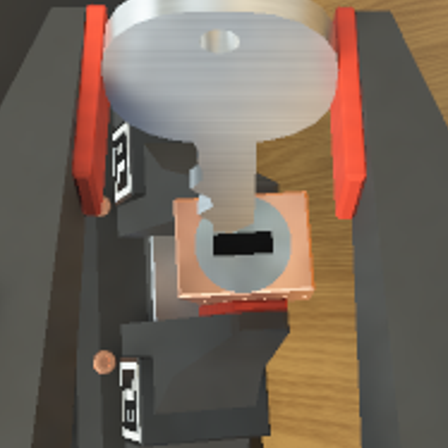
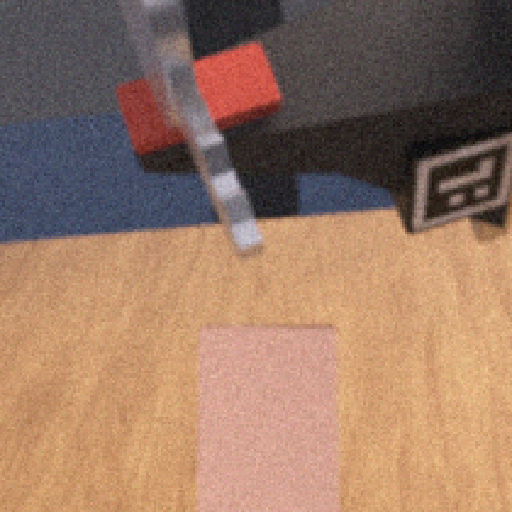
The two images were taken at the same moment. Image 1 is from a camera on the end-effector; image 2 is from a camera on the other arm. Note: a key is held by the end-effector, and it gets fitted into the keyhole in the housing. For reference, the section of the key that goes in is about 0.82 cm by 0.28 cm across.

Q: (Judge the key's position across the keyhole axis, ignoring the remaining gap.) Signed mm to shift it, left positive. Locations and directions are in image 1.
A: -2.1 mm
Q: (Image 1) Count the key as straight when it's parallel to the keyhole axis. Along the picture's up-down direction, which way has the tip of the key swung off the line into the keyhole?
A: Downward
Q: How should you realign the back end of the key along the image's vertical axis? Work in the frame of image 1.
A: Tilt it down
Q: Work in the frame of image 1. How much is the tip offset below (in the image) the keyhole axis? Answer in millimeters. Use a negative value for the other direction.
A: -1.6
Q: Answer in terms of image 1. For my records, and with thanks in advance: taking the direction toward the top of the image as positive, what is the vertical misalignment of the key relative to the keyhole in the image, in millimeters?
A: +1.6 mm
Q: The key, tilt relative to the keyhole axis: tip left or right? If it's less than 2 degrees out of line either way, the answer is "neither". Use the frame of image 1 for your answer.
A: Left
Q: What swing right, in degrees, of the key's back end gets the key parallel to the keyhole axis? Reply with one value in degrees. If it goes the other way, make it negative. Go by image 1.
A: -3
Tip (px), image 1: x=223, y=223
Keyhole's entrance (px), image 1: x=243, y=243
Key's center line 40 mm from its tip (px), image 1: x=219, y=49
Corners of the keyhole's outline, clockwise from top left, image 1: x=212, y=234, x=272, y=230, x=273, y=253, x=213, y=256
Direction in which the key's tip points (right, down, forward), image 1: [0.02, 0.58, 0.81]
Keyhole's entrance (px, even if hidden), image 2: x=268, y=366
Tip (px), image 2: x=252, y=251
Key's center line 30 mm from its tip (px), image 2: x=167, y=53
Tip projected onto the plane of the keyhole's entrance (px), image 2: x=252, y=358
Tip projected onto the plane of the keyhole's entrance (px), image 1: x=228, y=232
